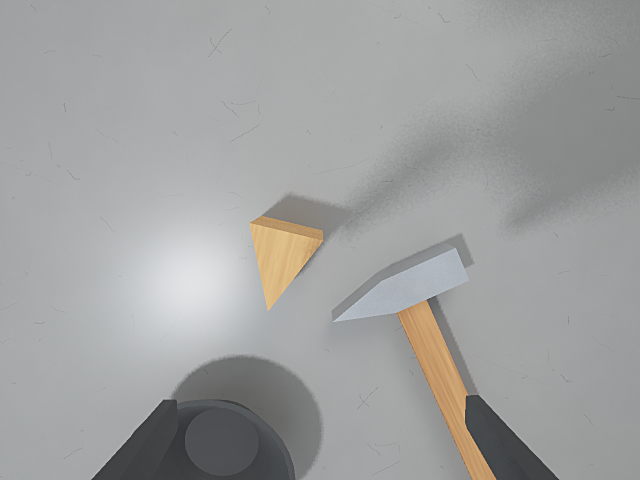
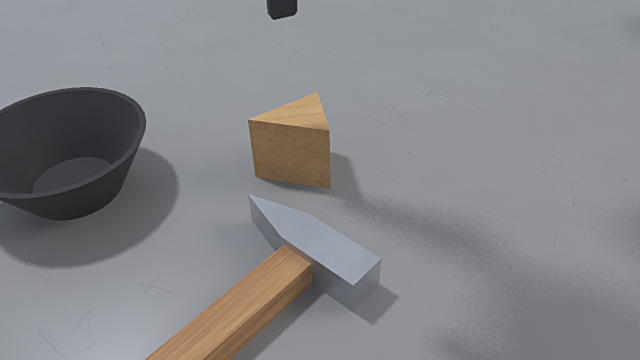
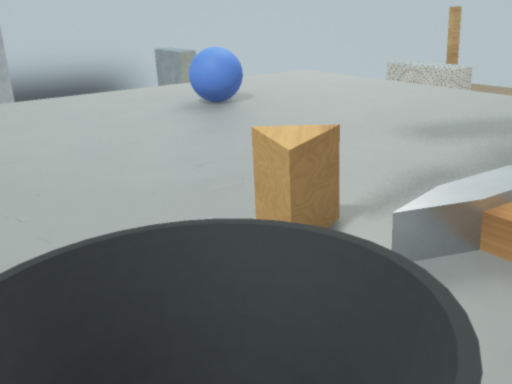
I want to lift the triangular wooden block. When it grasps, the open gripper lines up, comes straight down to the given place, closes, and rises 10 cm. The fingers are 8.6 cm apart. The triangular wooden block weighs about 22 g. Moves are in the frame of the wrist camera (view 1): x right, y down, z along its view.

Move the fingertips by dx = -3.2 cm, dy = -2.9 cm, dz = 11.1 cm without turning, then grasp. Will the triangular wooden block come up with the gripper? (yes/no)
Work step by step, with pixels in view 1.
Open fingertips: (189, 278) and (339, 276)
Their height above the table: 2.3 cm
Way in: clear.
The fingers overlap it by 2.0 cm from their tips.
Width at the pads: 1.6 cm
Once gripped, the pads press on it about 25° from head-on.
Weight: about 22 g
Center of mass: (283, 251), 1.5 cm horizontally from the middle of where it's gripped
The pads can hold that.
Answer: yes

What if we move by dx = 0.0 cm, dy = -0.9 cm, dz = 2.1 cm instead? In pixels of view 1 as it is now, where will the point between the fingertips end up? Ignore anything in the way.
(321, 358)

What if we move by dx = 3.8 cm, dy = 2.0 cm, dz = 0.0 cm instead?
(449, 477)
